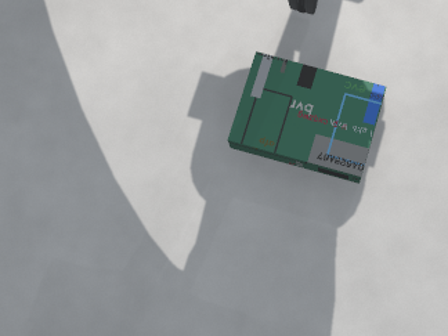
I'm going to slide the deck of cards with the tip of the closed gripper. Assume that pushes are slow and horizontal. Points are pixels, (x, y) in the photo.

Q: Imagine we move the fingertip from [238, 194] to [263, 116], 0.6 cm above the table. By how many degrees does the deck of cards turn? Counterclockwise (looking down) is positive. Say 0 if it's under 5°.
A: -23
